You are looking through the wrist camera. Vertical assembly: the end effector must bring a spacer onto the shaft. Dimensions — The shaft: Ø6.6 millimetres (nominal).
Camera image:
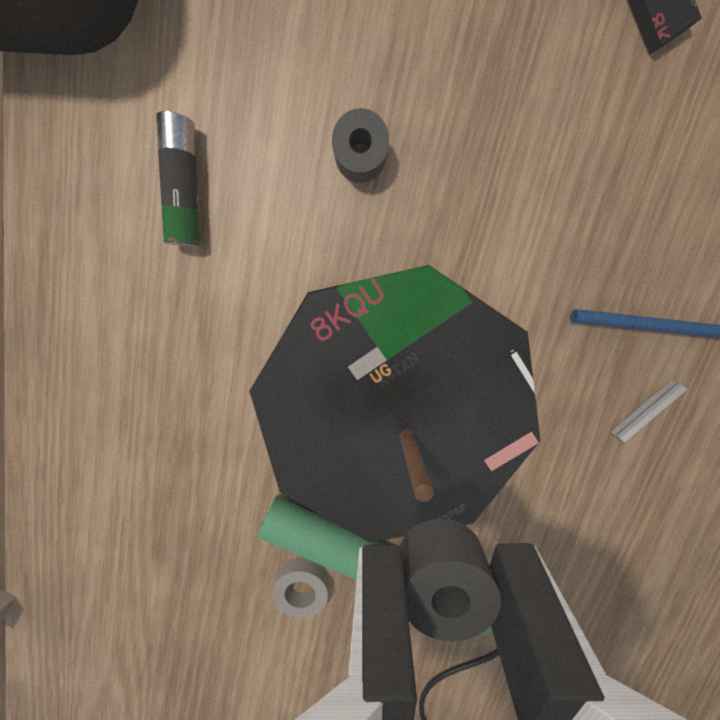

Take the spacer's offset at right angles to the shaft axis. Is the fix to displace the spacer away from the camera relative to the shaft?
No

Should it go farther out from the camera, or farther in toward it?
Farther in toward the camera, 4 mm.

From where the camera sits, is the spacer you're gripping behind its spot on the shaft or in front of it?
Behind

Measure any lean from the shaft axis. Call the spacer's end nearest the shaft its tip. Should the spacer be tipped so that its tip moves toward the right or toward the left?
Its tip should move toward the left.

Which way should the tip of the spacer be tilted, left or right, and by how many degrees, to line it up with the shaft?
Left, 3 degrees

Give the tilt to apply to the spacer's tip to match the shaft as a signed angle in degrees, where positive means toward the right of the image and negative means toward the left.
-3°
